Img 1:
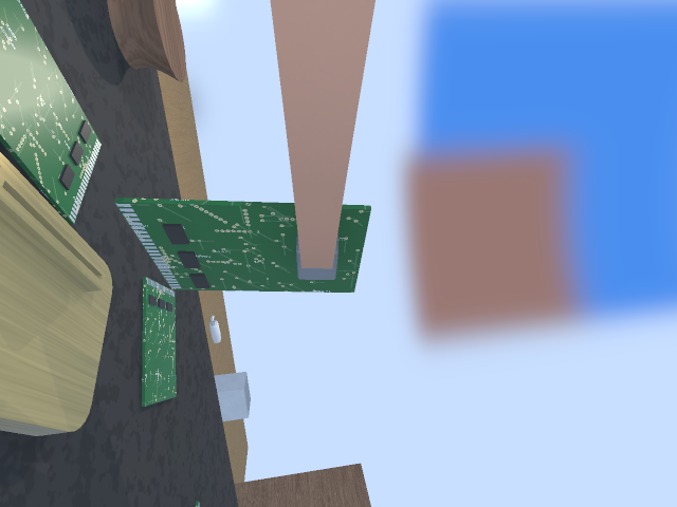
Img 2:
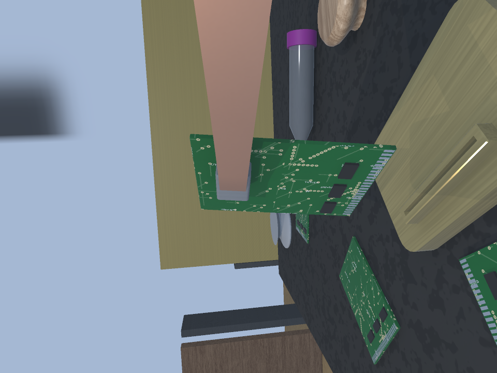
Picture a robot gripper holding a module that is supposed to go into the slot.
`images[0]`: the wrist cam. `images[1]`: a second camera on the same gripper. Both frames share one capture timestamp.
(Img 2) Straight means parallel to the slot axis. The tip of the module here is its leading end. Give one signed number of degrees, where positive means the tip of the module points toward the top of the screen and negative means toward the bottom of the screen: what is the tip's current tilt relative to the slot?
-6
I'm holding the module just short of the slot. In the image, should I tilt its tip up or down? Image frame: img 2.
Up
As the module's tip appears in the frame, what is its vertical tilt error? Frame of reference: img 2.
Tip tilted down
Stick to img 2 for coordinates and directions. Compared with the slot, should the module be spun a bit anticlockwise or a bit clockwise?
anticlockwise
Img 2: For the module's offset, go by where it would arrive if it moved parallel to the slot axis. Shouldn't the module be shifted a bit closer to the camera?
Yes
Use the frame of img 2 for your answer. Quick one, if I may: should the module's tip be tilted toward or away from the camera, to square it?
Away
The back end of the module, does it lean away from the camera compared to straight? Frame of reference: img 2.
Yes
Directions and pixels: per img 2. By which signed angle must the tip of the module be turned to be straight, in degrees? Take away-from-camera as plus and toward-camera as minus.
+4°
